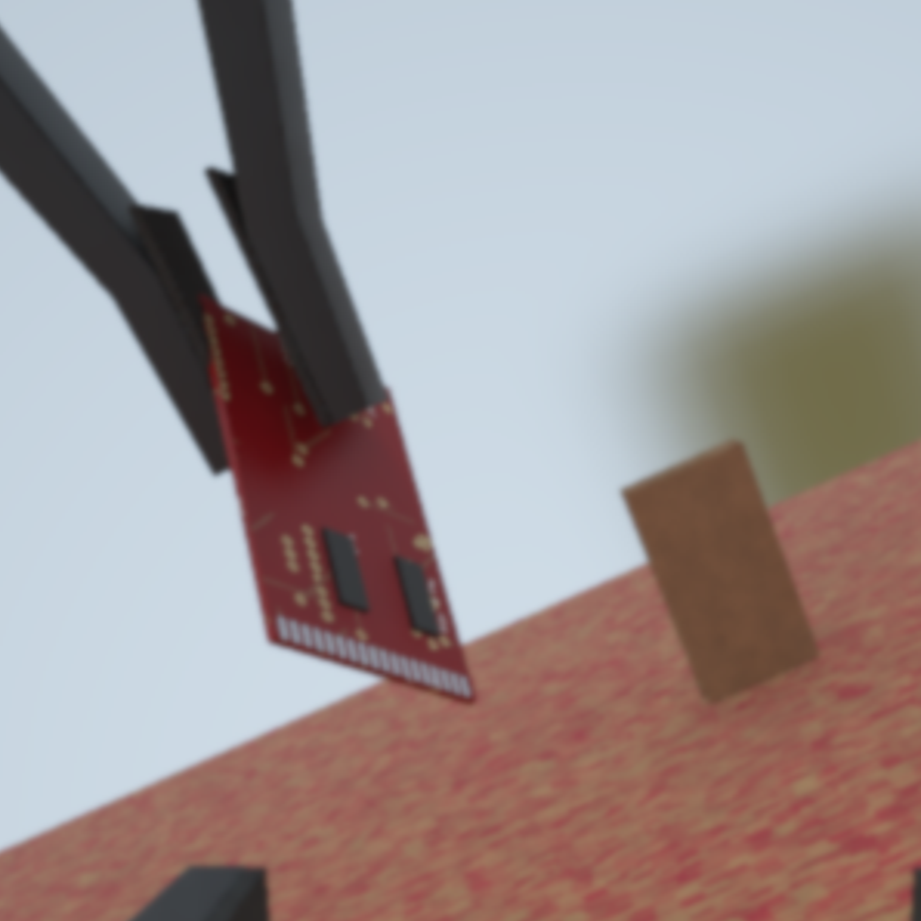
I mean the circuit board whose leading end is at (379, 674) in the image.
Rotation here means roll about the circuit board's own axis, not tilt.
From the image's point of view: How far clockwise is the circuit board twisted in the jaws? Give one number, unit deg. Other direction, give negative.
-26
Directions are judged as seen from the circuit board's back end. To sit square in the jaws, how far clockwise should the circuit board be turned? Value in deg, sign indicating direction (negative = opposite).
-26
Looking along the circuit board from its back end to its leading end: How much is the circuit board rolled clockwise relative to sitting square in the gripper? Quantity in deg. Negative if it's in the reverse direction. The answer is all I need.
26
